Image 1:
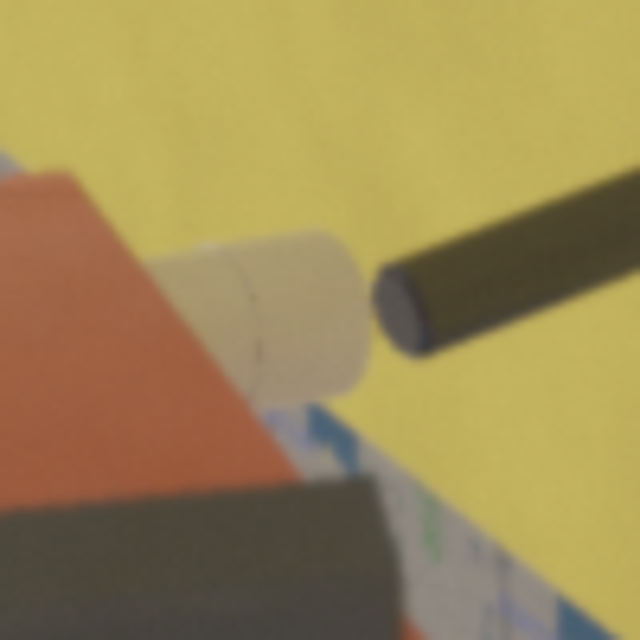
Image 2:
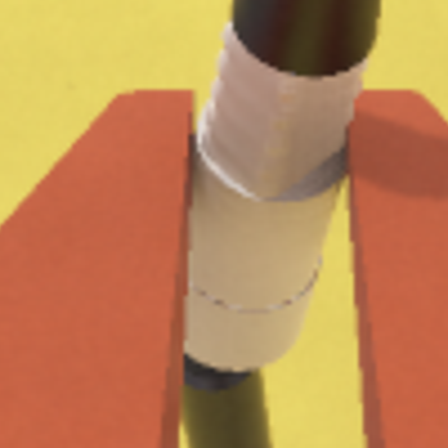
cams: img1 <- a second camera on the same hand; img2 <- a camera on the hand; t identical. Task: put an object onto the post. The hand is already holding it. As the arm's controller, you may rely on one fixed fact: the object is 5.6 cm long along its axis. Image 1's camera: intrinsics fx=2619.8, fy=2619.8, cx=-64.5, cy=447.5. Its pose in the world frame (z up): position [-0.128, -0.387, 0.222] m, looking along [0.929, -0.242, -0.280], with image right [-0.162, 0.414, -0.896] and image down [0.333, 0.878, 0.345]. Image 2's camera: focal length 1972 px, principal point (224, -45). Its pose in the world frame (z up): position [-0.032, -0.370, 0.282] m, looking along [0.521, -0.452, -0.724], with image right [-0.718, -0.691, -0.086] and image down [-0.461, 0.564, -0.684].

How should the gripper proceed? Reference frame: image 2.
Swing the object's back end 12° left and 3° farther from the camera, pivoting on its leading end. Move the object 2.1 mm left. Then slide it straight on.
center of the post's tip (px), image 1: (394, 315)
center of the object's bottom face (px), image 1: (327, 313)
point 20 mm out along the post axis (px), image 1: (158, 407)
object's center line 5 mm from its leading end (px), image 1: (268, 322)
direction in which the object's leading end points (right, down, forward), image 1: [0.90, -0.16, 0.40]
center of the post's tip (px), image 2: (213, 347)
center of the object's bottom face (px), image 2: (231, 308)
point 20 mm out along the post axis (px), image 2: (191, 212)
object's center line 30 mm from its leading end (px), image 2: (285, 92)
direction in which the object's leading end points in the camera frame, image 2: [-0.13, 0.67, 0.73]
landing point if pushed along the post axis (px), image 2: (236, 342)
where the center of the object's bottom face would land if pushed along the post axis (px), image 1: (389, 289)

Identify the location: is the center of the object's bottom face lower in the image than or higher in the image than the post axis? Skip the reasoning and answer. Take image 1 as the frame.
higher

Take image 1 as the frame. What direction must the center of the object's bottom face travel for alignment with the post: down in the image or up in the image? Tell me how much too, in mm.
down, 1.9 mm
